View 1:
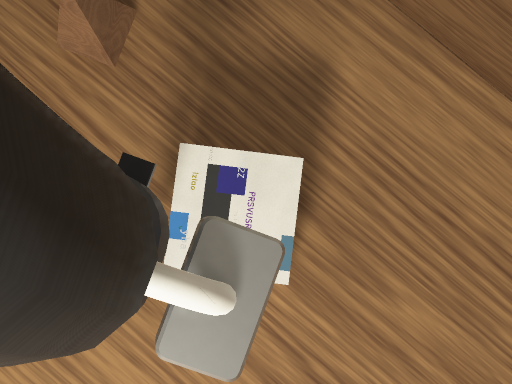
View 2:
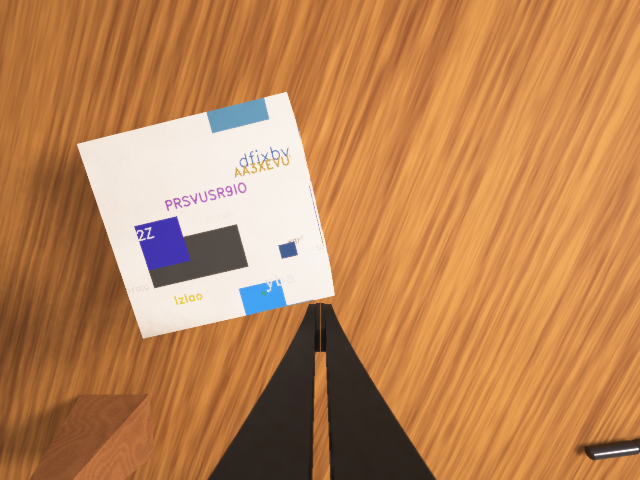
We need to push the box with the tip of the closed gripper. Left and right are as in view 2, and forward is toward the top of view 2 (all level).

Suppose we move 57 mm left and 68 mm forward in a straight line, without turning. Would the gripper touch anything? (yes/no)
yes
